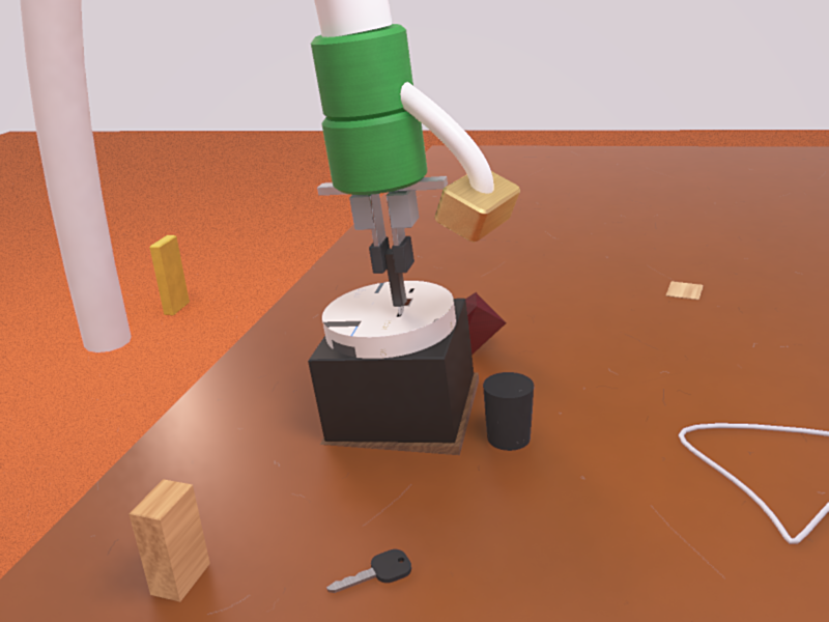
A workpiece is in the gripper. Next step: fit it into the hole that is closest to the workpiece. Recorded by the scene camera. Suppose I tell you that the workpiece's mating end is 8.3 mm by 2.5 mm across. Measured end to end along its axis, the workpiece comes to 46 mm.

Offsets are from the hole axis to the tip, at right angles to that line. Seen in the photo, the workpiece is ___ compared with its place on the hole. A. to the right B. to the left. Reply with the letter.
A
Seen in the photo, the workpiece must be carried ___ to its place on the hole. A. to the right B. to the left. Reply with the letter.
B
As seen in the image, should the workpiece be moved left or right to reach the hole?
Left
